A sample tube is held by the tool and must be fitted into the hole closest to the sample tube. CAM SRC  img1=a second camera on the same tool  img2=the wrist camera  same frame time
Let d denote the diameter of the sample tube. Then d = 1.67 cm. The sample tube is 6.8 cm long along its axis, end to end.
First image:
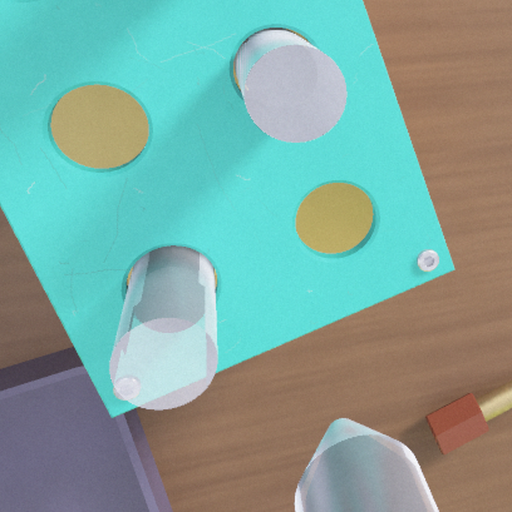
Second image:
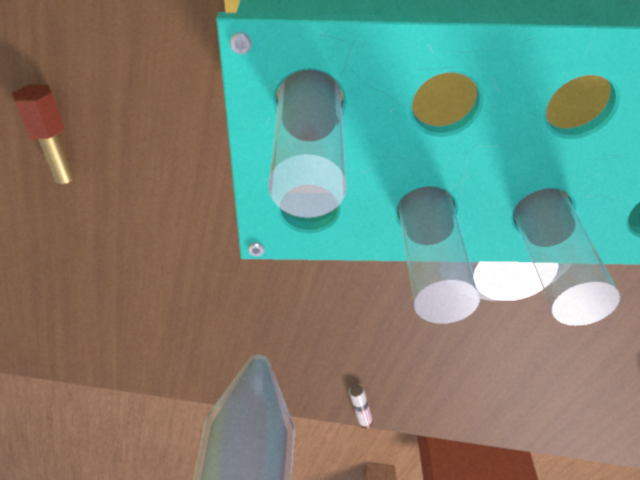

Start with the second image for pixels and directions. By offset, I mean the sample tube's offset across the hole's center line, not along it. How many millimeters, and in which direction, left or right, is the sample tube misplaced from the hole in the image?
10.1 mm, left
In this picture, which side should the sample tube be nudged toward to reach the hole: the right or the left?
It should be nudged toward the right.
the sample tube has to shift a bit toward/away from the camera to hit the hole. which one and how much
away, 12.2 mm
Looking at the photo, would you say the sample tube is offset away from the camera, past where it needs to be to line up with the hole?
No
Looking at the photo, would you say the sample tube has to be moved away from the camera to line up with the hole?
Yes
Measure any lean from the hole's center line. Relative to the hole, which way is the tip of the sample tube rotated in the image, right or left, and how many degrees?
Right, 2 degrees
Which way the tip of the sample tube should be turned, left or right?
It should be turned to the left.
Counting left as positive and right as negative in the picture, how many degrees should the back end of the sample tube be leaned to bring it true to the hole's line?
-2°
